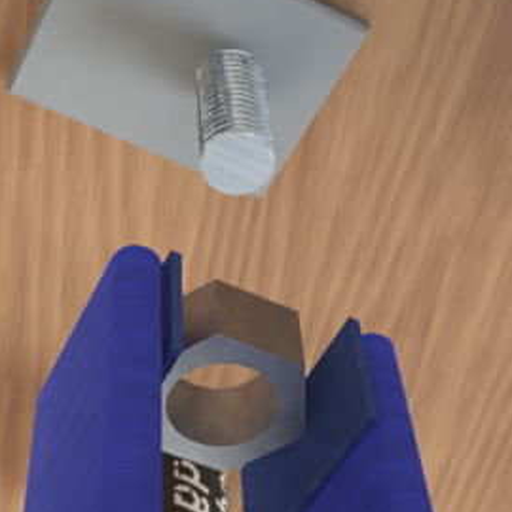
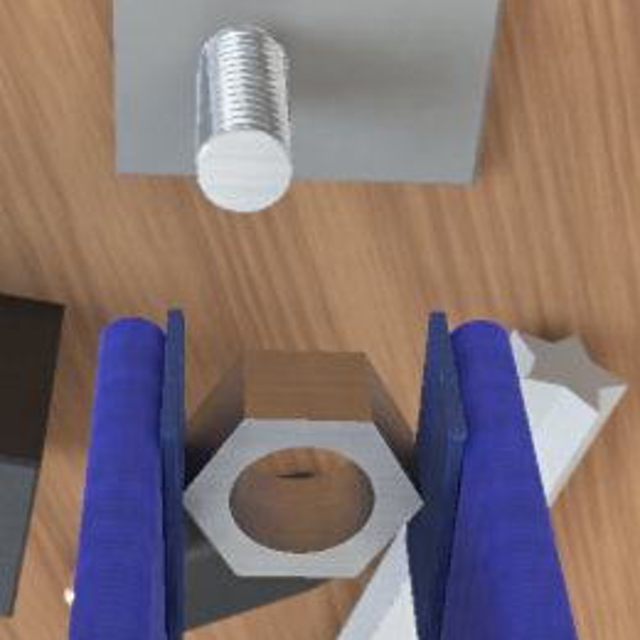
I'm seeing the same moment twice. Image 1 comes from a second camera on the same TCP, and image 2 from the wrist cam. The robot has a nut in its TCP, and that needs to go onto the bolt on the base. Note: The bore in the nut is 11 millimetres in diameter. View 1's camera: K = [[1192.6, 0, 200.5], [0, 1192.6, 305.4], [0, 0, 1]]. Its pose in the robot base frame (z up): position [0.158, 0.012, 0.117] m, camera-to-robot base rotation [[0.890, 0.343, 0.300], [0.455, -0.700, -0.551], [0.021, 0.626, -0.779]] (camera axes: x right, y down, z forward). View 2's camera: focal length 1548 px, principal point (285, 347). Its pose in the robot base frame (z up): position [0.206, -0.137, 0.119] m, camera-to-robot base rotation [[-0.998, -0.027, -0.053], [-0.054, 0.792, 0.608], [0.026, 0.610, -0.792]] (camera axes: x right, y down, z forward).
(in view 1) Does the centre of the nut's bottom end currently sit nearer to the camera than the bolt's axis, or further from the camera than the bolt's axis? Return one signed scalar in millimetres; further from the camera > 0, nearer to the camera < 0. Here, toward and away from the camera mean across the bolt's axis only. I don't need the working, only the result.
-2

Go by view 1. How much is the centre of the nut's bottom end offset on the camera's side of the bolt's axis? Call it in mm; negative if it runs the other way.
2

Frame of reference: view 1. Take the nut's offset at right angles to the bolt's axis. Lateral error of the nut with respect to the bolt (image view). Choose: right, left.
Left

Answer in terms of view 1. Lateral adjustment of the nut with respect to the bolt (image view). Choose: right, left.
Right

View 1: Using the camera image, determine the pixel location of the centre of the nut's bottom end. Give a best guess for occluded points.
(219, 348)

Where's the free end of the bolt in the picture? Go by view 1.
(237, 164)

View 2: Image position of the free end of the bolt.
(244, 172)

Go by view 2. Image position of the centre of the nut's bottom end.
(298, 428)

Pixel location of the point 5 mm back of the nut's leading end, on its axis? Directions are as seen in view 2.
(300, 470)

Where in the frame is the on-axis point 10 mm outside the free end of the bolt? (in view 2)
(244, 228)

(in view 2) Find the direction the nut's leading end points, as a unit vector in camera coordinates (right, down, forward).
[-0.03, -0.61, 0.79]

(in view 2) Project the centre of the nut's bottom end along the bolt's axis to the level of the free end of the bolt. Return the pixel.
(285, 176)

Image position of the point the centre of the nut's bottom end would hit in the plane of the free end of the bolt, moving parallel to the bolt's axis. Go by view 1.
(209, 151)

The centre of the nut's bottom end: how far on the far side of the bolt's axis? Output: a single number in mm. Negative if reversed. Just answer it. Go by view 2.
1

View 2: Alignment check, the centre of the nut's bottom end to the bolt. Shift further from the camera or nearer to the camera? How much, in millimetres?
1 mm nearer
